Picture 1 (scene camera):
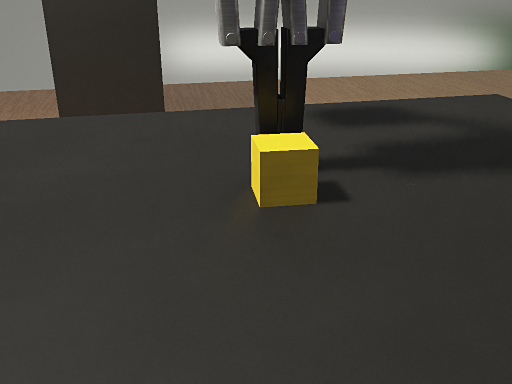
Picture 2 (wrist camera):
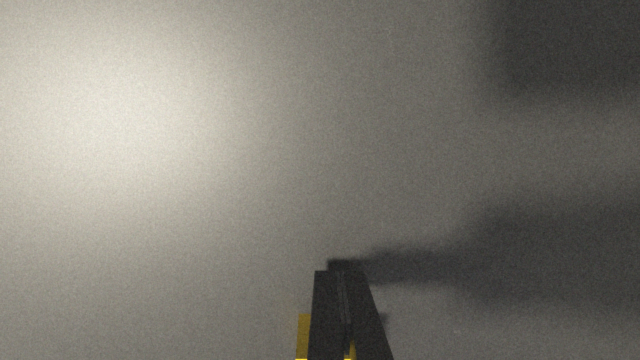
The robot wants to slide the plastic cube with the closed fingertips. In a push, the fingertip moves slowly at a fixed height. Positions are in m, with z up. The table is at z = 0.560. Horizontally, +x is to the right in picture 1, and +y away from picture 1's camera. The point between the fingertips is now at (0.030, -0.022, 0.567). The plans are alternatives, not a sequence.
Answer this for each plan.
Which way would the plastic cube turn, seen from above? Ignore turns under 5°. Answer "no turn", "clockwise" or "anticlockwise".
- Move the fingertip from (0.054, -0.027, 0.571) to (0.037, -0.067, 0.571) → clockwise
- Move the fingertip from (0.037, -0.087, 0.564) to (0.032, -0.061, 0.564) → no turn
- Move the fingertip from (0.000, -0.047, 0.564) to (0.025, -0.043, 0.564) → clockwise
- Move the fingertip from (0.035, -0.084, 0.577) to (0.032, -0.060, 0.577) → no turn
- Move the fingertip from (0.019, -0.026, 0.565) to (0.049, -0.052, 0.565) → clockwise
